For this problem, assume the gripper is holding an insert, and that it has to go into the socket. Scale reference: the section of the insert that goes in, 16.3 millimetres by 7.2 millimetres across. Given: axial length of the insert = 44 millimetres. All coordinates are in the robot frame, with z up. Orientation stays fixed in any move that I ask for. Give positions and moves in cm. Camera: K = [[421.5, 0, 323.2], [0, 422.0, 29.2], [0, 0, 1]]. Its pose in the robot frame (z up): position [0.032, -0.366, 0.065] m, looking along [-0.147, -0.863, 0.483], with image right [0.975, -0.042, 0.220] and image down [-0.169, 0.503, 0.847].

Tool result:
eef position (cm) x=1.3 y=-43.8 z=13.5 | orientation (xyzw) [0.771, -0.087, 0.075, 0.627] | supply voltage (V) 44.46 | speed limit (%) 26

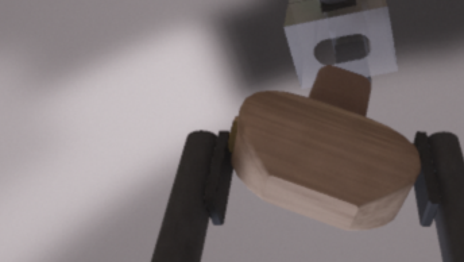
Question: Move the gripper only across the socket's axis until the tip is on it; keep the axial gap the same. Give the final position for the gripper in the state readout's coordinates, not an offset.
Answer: x=1.3 y=-43.8 z=13.2
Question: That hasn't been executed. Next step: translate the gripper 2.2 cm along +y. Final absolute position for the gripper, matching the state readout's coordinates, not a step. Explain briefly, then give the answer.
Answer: Now at x=1.3 y=-43.8 z=13.5
Move by x=0.0 y=2.2 z=0.0
x: 1.3 + 0.0 = 1.3
y: -43.8 + 2.2 = -41.6
z: 13.5 + 0.0 = 13.5
Final answer: x=1.3 y=-41.6 z=13.5
